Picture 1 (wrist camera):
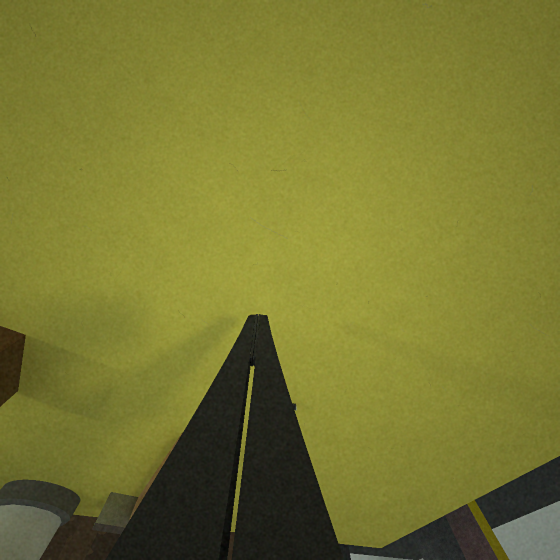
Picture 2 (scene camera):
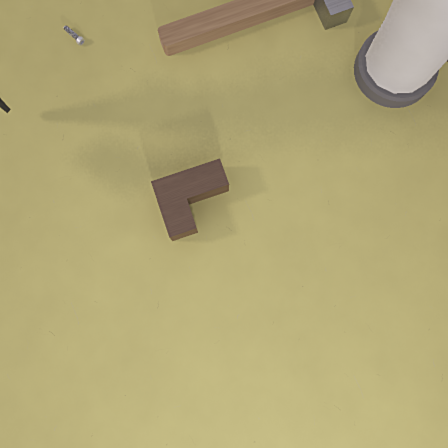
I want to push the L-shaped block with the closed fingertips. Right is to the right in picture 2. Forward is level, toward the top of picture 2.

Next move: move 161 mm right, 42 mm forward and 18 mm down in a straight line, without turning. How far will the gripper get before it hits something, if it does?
All the way
